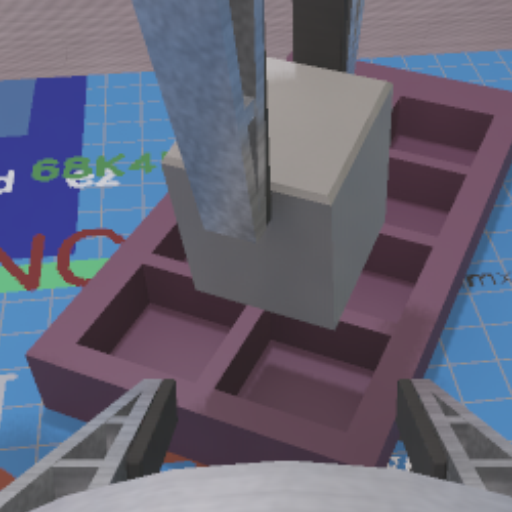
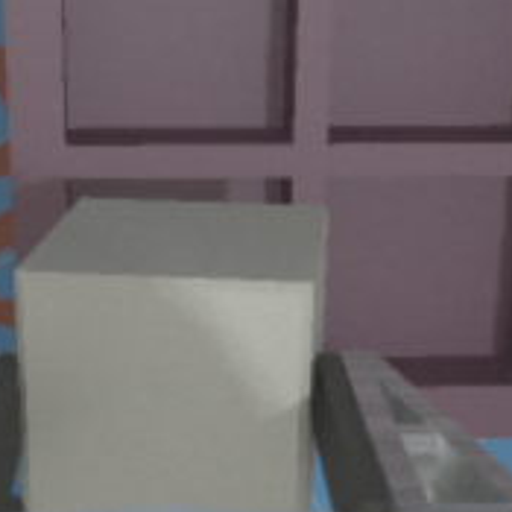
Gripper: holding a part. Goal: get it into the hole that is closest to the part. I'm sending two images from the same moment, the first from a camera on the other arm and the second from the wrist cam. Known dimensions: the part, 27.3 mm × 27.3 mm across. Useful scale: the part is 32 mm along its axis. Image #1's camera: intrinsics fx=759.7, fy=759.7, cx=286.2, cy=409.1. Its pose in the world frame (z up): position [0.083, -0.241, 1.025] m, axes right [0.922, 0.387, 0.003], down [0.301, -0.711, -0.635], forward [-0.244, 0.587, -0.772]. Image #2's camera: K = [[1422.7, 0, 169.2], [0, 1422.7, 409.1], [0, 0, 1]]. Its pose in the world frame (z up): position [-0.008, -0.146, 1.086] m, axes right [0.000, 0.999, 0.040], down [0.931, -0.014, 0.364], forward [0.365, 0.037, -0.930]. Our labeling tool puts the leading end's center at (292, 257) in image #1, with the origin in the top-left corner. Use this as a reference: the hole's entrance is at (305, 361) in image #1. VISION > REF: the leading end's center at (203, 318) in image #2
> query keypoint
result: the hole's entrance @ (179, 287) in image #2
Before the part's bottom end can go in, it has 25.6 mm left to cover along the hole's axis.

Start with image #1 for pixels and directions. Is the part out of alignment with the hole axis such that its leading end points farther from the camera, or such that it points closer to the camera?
Farther
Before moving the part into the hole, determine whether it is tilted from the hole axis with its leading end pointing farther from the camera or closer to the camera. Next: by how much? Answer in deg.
Farther, 10°
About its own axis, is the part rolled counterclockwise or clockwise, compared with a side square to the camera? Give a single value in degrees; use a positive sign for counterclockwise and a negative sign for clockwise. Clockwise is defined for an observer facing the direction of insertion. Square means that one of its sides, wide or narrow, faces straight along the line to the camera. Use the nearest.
-26
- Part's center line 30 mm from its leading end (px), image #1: (280, 127)
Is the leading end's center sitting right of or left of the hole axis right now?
Left
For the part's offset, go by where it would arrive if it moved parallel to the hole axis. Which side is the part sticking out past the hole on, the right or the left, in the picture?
left
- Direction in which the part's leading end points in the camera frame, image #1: [0.07, 0.49, 0.87]
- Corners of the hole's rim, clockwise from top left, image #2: (66, 179), (292, 177), (286, 389), (71, 392)
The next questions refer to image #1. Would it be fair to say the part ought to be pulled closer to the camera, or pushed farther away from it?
pulled
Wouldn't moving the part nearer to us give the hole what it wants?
Yes
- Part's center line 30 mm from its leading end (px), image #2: (163, 413)
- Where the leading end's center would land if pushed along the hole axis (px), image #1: (291, 351)
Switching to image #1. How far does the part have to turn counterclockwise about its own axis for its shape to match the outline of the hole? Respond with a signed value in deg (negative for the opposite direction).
0
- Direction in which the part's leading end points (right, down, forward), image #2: [0.15, -0.36, 0.92]
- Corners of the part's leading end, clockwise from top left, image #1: (257, 194), (379, 225), (331, 328), (202, 290)
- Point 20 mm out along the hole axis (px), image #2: (187, 335)
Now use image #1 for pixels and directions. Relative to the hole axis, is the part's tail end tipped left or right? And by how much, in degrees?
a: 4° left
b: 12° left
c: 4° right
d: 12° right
a
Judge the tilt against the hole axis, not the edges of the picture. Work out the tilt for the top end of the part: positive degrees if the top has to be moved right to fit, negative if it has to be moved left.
+4°
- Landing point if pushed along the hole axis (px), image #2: (191, 258)
